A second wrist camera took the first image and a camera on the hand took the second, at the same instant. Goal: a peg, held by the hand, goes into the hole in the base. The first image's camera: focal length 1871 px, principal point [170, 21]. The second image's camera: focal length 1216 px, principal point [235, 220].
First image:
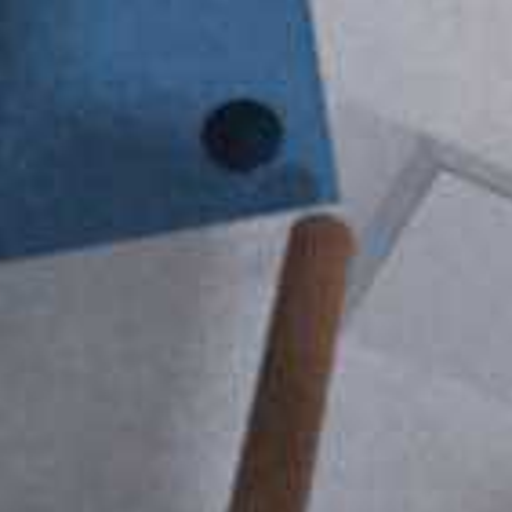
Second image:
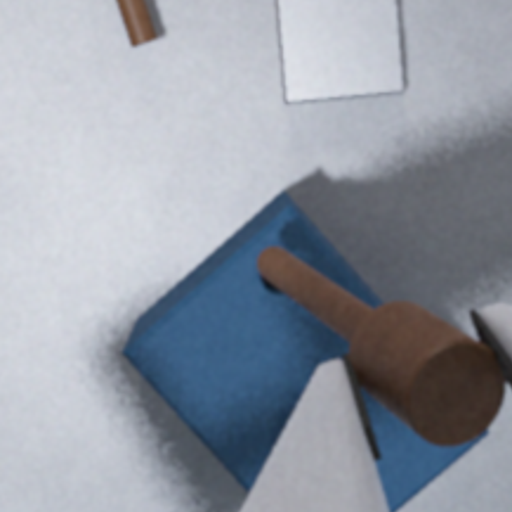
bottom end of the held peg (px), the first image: [321, 238]
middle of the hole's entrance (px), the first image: [241, 136]
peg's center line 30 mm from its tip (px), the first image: [277, 459]
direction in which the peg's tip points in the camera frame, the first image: [0.20, -0.56, 0.80]
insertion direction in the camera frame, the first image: [-0.06, -0.38, 0.92]
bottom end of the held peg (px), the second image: [273, 262]
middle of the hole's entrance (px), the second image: [281, 274]
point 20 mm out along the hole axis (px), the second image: [284, 289]
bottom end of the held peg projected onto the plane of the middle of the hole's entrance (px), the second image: [270, 248]
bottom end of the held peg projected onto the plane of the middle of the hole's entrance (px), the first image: [295, 143]

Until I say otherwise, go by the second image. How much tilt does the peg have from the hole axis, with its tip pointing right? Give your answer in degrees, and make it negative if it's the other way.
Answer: -18

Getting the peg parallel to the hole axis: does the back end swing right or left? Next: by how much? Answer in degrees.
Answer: left, 18 degrees

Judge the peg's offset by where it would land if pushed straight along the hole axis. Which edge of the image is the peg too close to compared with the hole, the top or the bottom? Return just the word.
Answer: top

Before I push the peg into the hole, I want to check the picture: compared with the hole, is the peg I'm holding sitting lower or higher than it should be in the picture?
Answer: higher

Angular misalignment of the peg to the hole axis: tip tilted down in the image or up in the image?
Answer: up

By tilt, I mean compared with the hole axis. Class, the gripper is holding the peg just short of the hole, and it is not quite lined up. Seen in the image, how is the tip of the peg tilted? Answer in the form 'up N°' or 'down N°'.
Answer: up 6°
